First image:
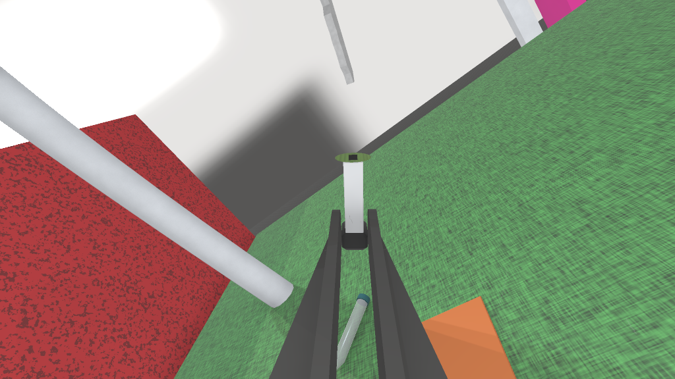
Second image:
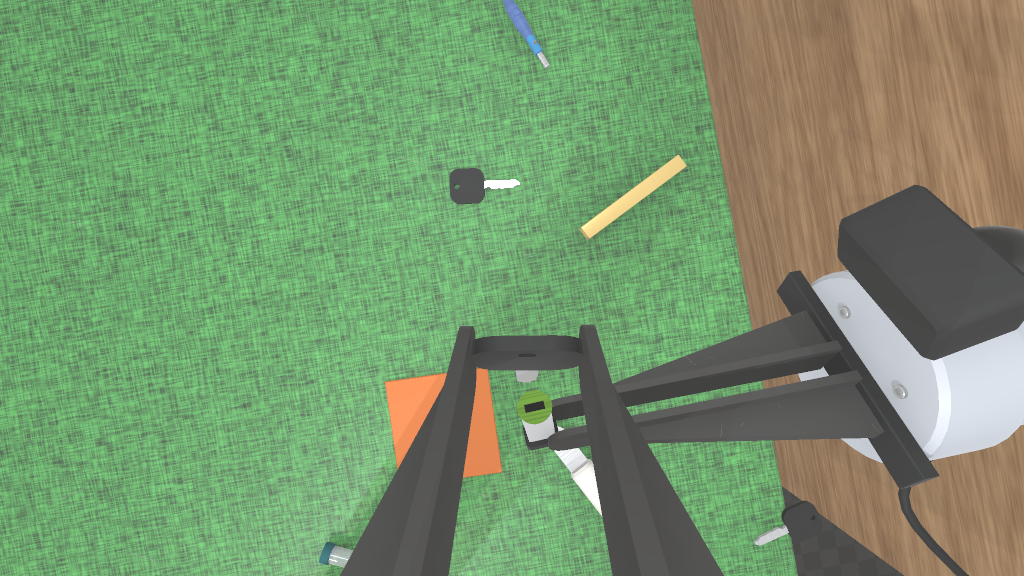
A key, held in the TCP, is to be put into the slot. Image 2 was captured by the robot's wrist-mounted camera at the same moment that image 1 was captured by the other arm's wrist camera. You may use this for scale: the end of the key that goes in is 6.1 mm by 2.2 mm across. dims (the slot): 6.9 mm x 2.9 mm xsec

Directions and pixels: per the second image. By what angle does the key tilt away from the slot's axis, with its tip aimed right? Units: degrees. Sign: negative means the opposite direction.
-2

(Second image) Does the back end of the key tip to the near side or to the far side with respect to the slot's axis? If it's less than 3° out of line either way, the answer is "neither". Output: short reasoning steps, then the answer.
If it were straight, the key would be seen about 25° from end-on
It's seen about 8° from end-on
Its back end leans 25 - 8 = 17° to the near side, so its tip points to the far side
=> Near side

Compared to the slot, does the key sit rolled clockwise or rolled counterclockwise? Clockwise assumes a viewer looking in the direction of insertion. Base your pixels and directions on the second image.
Clockwise
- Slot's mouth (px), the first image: [352, 157]
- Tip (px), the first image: [350, 83]
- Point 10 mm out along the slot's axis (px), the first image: [352, 127]
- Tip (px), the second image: [527, 378]
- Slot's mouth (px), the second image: [534, 406]
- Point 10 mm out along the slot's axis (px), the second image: [531, 395]
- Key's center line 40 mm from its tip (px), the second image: [527, 352]
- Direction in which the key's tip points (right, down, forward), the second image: [0.03, 0.32, 0.95]
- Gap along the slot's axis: 23.8 mm
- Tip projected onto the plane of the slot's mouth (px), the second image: [535, 407]
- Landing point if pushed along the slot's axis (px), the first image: [352, 157]

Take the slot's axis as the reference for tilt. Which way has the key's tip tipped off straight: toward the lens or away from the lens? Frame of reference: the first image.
Away from the lens, by 3°.

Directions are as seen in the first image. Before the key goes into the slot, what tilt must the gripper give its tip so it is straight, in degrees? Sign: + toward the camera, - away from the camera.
+3°
